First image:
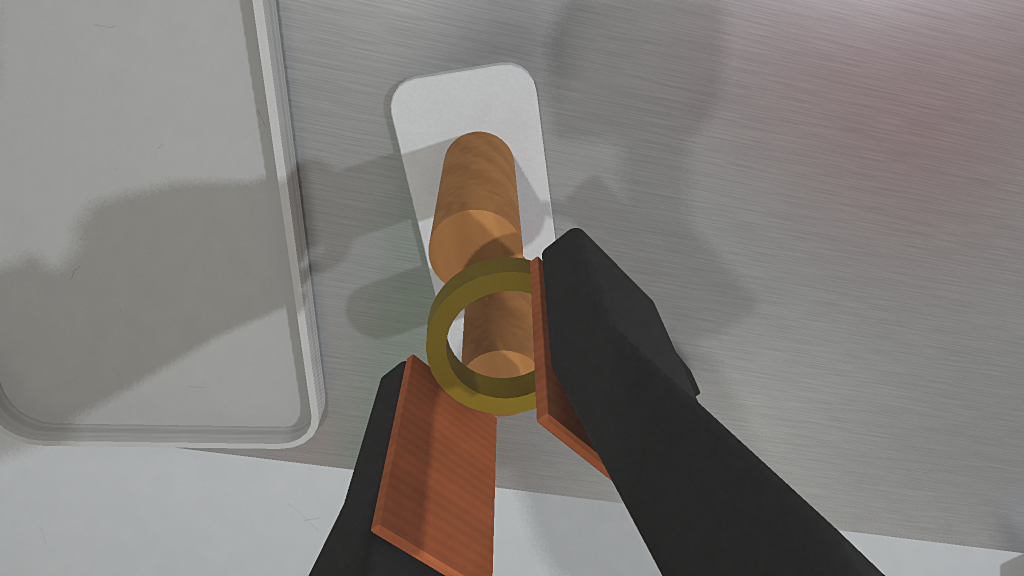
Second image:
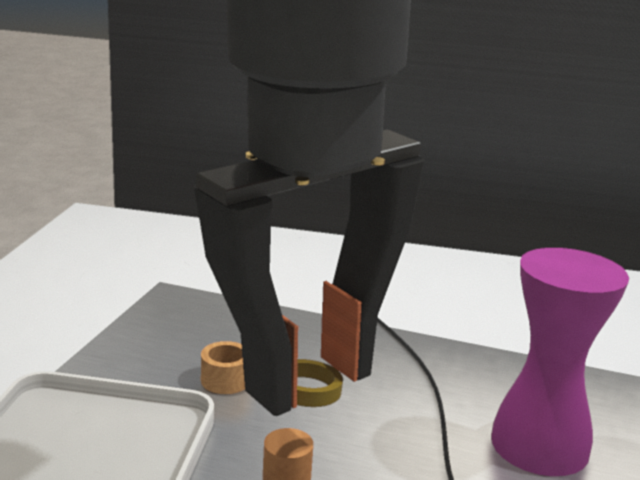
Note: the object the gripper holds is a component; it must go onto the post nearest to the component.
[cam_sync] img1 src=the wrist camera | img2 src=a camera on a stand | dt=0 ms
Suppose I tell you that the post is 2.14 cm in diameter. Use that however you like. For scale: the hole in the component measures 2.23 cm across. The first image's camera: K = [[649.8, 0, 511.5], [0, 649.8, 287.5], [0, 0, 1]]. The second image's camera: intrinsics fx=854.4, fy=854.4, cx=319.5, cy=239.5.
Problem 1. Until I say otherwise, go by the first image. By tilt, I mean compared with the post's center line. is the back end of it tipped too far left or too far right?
right
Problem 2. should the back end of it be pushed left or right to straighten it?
left
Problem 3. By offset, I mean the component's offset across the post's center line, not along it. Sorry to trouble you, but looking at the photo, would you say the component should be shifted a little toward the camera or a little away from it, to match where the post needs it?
toward
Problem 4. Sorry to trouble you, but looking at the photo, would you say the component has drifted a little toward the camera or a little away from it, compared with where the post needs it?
away
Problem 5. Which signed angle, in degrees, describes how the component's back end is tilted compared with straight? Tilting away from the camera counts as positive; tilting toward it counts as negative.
-5.4°
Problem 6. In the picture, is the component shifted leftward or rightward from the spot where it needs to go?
It's shifted rightward.
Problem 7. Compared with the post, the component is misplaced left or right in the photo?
Right
